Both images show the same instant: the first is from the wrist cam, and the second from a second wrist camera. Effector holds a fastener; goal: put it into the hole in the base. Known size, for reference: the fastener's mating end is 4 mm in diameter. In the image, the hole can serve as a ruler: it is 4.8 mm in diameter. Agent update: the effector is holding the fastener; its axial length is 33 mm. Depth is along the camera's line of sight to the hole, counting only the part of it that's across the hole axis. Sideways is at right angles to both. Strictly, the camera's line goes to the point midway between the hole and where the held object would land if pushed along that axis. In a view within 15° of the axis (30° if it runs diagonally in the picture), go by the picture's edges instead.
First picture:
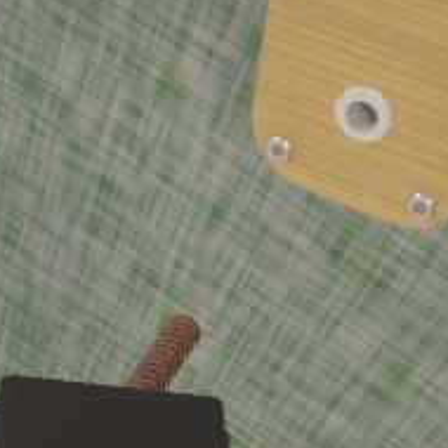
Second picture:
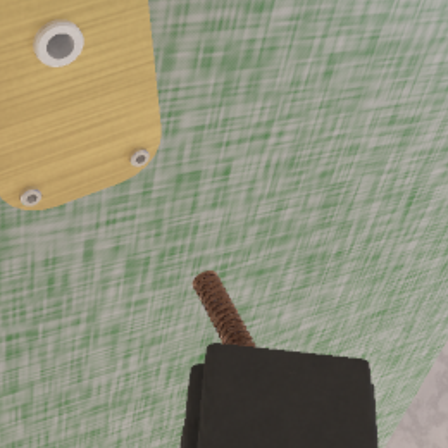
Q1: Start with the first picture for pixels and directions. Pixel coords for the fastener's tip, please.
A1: (186, 327)
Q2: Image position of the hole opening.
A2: (361, 117)
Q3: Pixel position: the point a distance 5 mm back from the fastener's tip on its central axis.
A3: (166, 355)
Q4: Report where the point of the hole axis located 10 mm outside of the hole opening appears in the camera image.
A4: (331, 153)
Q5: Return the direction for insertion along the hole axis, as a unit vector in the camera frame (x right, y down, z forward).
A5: [0.50, -0.62, 0.61]
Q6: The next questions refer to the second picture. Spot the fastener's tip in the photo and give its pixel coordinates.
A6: (204, 279)
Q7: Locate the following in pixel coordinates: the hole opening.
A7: (60, 46)
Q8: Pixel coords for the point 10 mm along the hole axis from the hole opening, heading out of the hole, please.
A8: (86, 82)
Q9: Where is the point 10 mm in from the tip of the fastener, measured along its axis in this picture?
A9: (233, 333)
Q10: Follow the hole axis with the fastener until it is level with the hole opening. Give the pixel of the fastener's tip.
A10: (56, 63)
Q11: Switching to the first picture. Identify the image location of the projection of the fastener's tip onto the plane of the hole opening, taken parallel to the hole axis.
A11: (374, 102)
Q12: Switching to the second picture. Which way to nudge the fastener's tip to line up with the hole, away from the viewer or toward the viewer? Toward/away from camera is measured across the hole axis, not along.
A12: toward
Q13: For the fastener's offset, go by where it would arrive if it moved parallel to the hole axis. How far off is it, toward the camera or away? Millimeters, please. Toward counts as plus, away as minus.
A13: -2 mm
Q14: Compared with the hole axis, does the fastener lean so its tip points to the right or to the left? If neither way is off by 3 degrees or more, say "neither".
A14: right
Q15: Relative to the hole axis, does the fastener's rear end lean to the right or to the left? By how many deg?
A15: left, 5.3 degrees
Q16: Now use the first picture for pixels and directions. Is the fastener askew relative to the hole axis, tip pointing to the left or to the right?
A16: left
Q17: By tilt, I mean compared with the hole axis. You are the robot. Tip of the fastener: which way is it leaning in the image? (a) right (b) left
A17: b
